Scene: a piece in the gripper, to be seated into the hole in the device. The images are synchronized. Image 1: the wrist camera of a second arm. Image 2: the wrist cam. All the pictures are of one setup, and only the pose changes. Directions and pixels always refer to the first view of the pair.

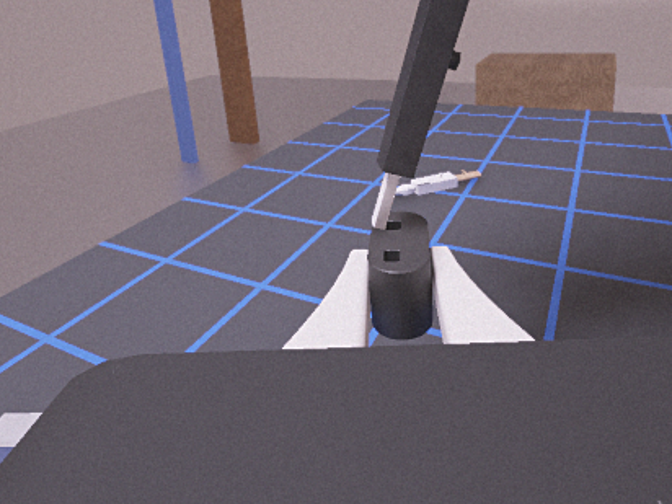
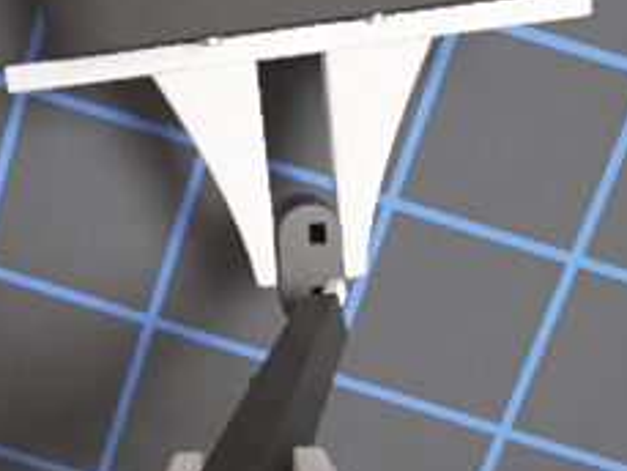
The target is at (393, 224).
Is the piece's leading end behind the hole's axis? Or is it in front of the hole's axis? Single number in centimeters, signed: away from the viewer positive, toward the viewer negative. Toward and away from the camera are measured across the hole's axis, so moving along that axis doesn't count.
-0.22
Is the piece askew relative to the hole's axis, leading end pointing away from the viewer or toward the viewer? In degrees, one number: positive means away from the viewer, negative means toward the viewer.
-6
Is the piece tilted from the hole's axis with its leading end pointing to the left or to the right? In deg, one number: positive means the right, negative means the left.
-19

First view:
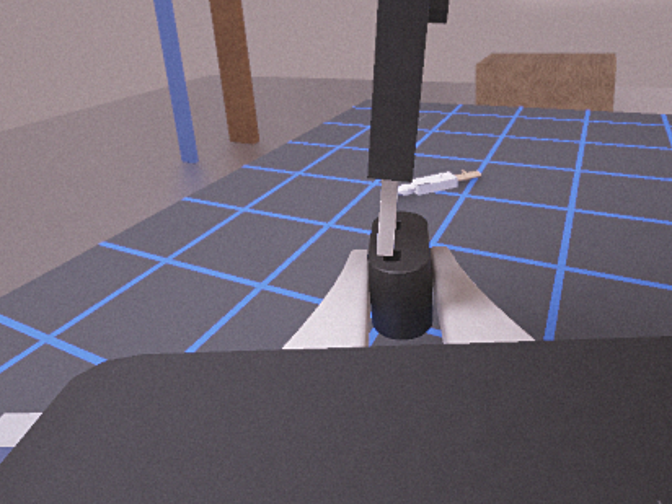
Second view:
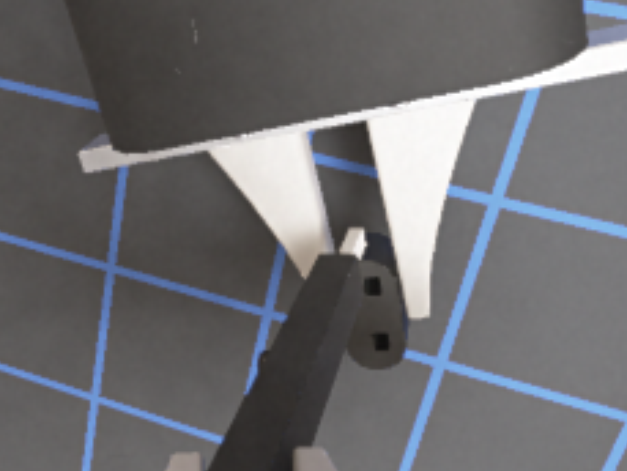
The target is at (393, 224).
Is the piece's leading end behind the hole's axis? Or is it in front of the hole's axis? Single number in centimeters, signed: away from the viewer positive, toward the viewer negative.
-3.30
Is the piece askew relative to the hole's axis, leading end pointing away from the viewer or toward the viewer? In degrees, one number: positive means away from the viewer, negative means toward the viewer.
-6
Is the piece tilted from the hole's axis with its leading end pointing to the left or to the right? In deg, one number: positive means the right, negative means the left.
-8
